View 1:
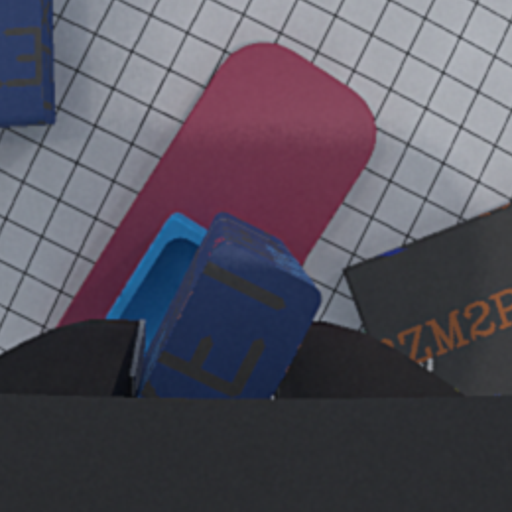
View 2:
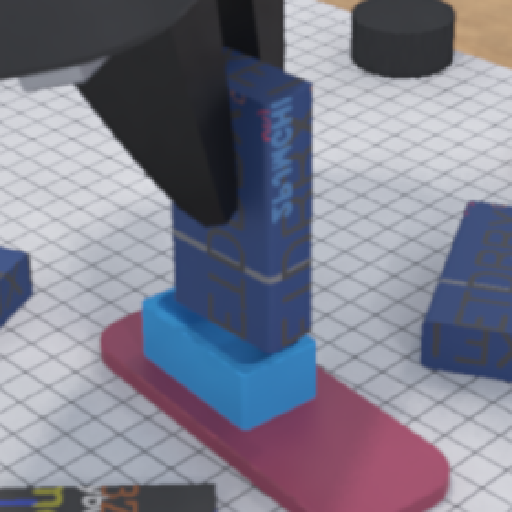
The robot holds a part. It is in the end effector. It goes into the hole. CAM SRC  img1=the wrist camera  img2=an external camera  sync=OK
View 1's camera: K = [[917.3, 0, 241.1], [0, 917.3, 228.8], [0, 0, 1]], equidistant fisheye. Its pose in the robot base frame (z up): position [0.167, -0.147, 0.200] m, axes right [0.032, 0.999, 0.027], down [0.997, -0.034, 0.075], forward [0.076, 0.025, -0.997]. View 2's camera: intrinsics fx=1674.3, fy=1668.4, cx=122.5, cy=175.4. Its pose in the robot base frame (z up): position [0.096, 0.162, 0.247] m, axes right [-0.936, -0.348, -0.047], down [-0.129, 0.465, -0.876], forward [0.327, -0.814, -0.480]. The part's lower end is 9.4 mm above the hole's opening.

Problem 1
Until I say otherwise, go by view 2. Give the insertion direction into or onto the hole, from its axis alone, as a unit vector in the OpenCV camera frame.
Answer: [0.05, 0.88, 0.48]
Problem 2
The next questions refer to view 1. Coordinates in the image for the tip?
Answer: [213, 304]
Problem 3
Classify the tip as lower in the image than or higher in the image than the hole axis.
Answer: Higher
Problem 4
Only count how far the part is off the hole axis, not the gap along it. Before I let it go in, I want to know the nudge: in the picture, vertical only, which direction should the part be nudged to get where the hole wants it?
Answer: Down
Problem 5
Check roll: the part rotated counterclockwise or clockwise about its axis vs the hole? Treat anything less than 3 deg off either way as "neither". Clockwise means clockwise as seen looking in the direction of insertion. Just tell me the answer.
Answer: Counterclockwise
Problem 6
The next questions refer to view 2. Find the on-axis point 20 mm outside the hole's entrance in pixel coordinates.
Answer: [225, 249]
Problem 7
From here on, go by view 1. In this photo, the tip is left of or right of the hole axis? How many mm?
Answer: Right, 10 mm
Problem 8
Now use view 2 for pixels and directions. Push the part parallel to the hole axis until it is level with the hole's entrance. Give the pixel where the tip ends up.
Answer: [242, 347]
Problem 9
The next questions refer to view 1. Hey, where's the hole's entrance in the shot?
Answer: [164, 333]
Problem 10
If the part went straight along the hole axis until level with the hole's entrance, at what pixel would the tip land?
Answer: [213, 296]
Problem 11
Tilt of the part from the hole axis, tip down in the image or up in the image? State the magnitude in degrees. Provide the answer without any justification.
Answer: 0 deg
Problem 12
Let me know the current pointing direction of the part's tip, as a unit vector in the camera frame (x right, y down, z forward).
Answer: [-0.03, -0.08, 1.00]
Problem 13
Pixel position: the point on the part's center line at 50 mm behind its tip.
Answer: [211, 364]
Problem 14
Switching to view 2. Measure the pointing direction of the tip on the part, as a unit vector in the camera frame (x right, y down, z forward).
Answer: [0.05, 0.88, 0.48]
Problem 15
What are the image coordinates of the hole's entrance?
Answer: [226, 320]
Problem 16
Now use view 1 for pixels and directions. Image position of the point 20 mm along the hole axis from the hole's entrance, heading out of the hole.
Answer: [157, 354]
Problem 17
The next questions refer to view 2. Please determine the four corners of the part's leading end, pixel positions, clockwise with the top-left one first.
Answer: [171, 298], [215, 275], [315, 329], [270, 355]
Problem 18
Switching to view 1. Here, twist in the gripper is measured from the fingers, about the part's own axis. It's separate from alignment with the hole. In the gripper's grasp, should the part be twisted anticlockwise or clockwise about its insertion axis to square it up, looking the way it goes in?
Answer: Anticlockwise
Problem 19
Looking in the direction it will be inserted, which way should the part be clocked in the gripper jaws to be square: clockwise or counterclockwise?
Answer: Counterclockwise
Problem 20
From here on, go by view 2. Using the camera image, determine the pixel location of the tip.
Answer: [241, 314]
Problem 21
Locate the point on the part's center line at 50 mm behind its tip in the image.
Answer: [238, 122]
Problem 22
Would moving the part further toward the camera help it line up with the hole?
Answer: No
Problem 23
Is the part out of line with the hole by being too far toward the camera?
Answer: Yes
